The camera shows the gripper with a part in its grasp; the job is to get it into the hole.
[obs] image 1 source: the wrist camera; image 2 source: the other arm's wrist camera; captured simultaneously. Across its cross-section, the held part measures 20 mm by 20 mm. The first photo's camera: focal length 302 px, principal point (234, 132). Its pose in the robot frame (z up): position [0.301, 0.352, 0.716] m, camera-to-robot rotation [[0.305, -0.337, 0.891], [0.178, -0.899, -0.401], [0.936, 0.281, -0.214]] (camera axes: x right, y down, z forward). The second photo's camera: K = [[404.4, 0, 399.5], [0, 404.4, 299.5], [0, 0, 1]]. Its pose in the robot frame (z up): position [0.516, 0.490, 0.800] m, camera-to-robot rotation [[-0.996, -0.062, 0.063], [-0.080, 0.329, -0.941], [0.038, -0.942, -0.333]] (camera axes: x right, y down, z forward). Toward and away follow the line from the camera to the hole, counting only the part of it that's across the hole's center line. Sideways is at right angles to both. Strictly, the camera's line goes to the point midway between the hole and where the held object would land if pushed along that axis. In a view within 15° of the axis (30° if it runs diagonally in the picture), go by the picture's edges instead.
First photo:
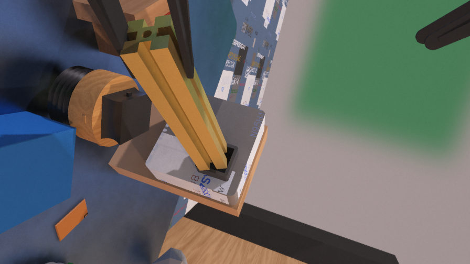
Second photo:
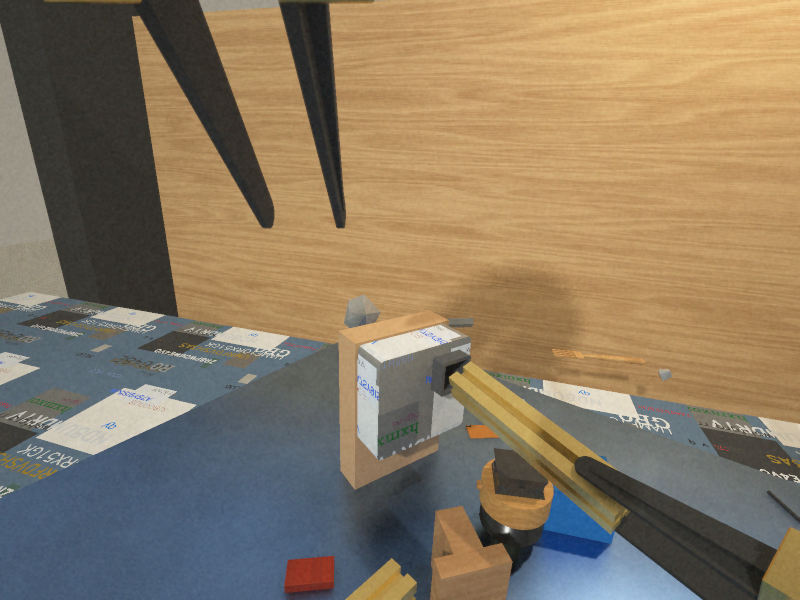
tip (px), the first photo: (213, 156)
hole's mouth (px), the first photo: (216, 156)
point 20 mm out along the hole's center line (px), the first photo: (213, 144)
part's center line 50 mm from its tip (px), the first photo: (193, 120)
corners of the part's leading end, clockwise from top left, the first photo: (200, 146), (226, 143), (226, 168), (199, 170)
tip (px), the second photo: (461, 378)
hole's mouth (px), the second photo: (455, 375)
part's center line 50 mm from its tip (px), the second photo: (518, 424)
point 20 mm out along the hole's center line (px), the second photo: (476, 389)
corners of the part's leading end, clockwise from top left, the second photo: (448, 377), (470, 361), (473, 380), (452, 396)
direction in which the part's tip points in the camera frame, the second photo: [-0.57, -0.41, 0.71]
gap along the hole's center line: 3.2 mm
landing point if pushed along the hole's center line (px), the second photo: (458, 376)
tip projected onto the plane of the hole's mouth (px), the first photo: (213, 158)
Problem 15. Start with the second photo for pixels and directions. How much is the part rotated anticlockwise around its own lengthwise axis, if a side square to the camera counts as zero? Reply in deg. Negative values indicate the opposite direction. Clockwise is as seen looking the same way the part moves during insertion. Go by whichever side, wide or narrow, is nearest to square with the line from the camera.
-26
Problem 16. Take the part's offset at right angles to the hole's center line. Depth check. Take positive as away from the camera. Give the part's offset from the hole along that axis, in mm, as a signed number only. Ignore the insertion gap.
+2.6
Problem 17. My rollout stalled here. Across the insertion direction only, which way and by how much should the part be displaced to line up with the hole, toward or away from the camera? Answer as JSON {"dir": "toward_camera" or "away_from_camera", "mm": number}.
{"dir": "toward_camera", "mm": 2.6}
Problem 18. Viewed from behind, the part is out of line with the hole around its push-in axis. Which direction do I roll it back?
Clockwise
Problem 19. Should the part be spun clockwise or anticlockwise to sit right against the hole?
clockwise
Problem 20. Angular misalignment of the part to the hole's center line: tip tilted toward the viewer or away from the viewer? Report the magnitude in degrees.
toward, 5°
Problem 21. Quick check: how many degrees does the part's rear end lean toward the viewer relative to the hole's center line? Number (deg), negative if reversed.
-5
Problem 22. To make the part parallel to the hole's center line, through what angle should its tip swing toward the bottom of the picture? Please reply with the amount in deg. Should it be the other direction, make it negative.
5
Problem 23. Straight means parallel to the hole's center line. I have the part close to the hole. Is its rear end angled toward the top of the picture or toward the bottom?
Bottom
